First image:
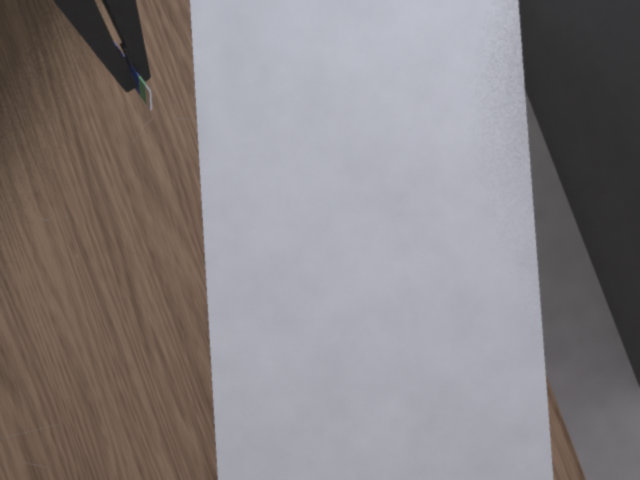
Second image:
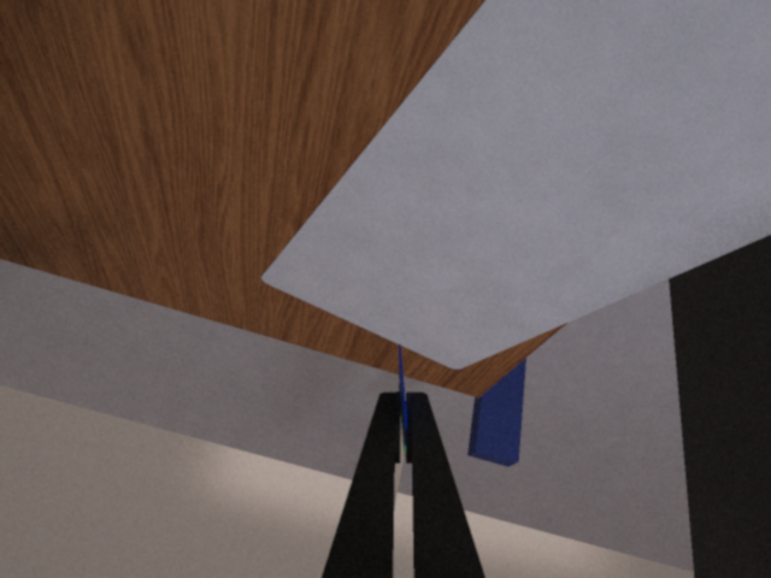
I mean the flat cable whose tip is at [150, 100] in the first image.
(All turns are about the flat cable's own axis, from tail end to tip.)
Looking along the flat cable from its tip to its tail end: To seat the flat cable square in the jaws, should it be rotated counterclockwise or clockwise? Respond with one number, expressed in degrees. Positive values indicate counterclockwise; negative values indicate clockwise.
5
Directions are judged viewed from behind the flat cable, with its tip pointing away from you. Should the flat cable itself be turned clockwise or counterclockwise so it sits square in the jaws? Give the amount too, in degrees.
Clockwise, 5°
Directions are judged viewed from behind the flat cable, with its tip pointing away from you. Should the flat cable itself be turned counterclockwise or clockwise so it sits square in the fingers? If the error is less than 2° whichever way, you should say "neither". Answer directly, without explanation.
Clockwise
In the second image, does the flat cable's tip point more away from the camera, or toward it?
Away
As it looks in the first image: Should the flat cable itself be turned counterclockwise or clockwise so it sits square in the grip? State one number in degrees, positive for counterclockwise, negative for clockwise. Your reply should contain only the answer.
5
